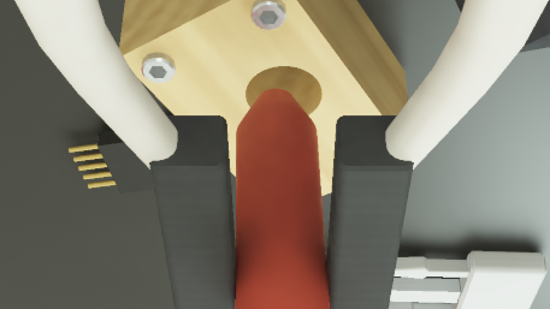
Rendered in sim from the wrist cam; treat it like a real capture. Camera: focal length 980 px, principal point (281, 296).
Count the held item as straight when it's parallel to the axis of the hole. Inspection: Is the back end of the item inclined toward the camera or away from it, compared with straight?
The back end is inclined 3° toward the camera.
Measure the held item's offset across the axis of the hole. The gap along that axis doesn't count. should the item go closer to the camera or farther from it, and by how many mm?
farther from the camera, 5 mm
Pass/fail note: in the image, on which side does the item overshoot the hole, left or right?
Left
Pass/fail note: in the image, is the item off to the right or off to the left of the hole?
Off to the left
